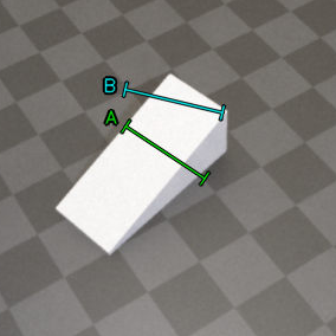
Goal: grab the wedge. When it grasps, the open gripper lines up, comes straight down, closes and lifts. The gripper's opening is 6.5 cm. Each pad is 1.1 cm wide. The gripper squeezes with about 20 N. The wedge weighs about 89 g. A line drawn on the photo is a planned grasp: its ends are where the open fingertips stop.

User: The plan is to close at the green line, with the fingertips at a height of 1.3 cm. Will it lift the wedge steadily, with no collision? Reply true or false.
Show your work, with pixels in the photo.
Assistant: Open fingertips: (125, 126) and (204, 178)
Way in: clear.
The fingers overlap it by 1.6 cm from their tips.
Width at the pads: 4.6 cm
Once gripped, the pads press on it head-on.
Weight: about 89 g
Center of mass: (158, 153), 0.3 cm horizontally from the middle of where it's gripped
The pads can hold that.
Answer: true
